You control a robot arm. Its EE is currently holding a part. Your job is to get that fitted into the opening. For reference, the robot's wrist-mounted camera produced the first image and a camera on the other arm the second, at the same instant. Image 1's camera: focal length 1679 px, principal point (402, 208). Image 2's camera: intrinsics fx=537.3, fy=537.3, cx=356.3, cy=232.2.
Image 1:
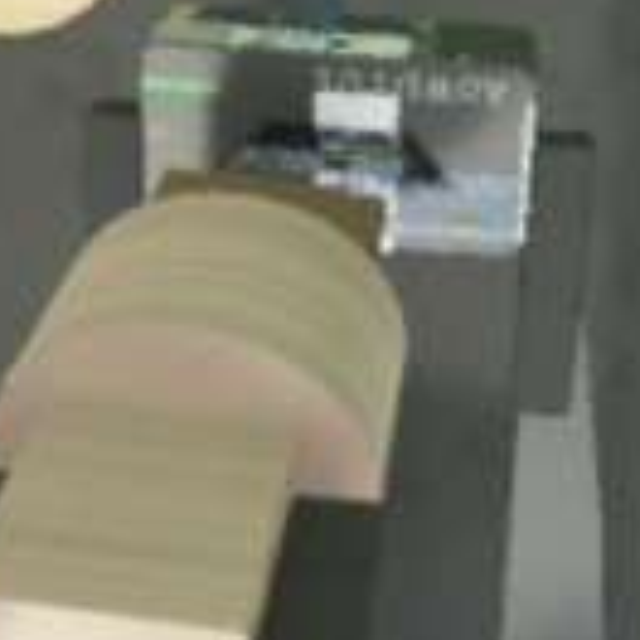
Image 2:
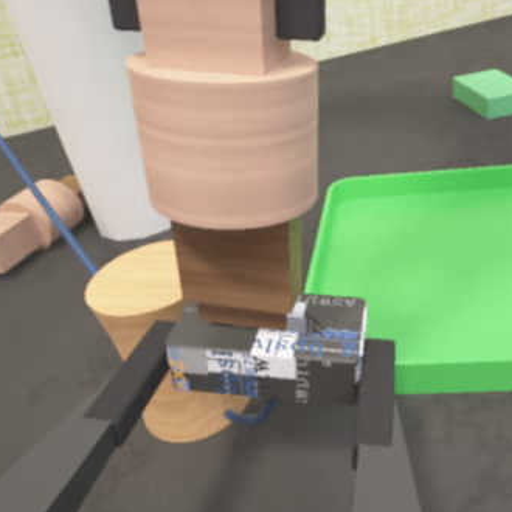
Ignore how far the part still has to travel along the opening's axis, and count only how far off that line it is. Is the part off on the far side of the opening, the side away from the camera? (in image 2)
No

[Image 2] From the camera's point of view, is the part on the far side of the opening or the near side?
The near side

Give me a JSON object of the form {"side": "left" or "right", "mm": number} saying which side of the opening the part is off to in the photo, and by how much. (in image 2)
{"side": "left", "mm": 7.5}

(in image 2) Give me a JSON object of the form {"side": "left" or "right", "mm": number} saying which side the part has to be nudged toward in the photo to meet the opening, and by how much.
{"side": "right", "mm": 7.5}

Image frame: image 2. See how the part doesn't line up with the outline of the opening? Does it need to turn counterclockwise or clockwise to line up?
counterclockwise

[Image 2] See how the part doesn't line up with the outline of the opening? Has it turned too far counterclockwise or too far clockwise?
clockwise
